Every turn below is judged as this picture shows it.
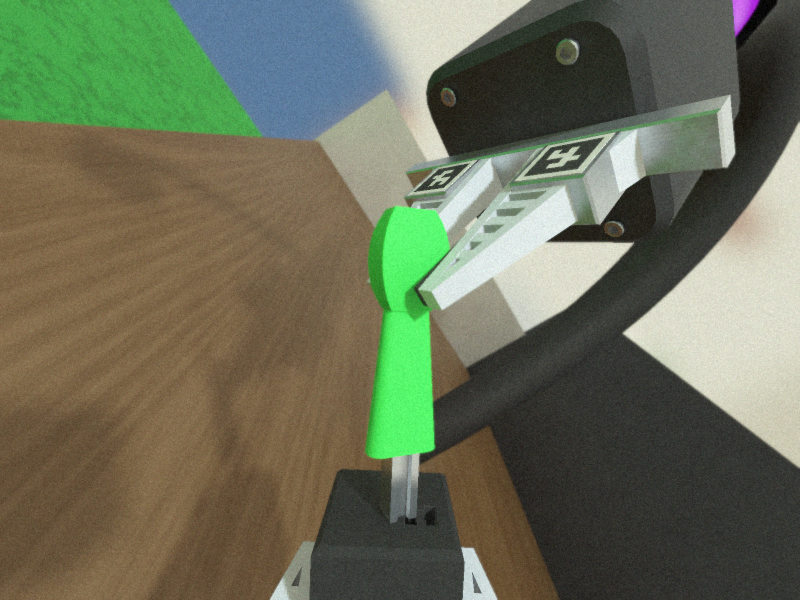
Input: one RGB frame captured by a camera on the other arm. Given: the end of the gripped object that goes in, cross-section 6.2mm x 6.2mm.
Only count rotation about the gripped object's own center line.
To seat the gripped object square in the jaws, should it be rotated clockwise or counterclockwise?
Counterclockwise

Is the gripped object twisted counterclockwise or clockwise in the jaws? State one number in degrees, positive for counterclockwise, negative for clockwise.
-14.9
